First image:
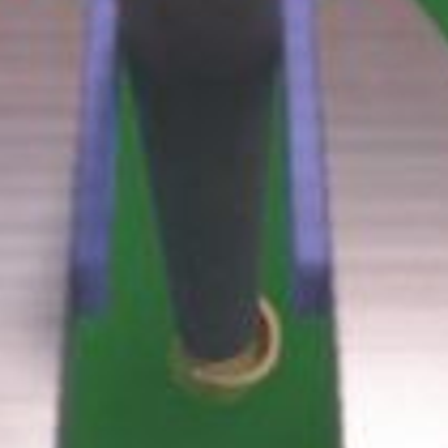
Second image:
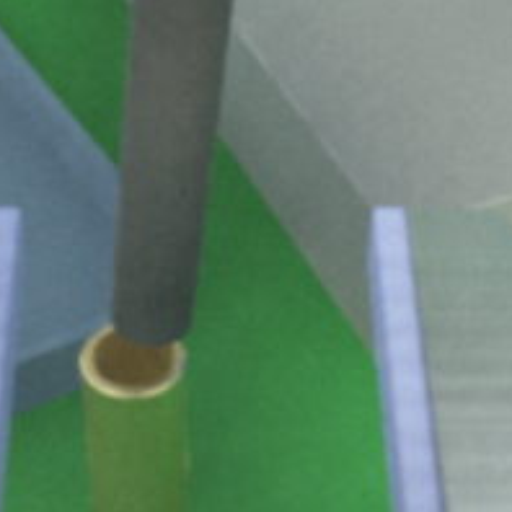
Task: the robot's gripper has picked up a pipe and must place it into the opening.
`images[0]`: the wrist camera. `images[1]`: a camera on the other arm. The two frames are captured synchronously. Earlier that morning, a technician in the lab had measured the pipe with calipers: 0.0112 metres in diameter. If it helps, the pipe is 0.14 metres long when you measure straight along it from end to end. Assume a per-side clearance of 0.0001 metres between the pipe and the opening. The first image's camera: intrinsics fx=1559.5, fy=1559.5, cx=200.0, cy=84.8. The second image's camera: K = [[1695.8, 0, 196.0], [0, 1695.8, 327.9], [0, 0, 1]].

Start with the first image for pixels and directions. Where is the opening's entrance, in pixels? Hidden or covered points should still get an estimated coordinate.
[230, 335]
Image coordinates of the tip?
[216, 320]
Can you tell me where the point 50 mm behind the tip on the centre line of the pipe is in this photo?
[211, 230]
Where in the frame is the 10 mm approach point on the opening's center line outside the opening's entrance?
[237, 327]
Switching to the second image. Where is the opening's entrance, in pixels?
[133, 356]
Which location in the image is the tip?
[151, 315]
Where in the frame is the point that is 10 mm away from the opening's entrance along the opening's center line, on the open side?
[130, 304]
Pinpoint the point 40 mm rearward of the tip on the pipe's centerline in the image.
[174, 85]
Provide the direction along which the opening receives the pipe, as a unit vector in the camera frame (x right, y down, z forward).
[0.01, 0.70, 0.72]
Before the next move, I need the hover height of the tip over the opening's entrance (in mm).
8.6 mm
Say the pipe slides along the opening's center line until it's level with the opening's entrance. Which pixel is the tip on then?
[153, 359]
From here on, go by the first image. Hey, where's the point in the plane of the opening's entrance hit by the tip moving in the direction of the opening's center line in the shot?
[212, 328]
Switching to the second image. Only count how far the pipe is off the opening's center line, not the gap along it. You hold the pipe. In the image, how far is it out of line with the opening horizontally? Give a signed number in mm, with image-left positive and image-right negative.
-2.7 mm
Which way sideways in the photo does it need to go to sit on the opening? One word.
left
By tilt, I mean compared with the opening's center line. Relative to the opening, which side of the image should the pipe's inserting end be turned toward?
Right
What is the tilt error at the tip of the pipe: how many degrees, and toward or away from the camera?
3° away from the camera
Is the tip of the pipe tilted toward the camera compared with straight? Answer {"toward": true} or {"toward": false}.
{"toward": false}
